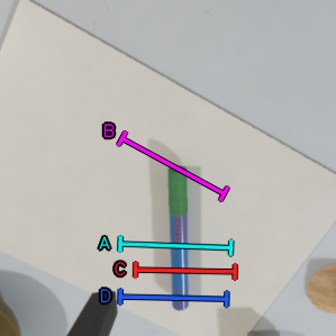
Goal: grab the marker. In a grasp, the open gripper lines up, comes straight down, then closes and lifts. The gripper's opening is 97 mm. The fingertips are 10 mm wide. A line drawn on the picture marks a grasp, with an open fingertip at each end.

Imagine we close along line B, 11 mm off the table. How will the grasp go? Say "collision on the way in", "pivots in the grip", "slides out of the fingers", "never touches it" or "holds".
slides out of the fingers
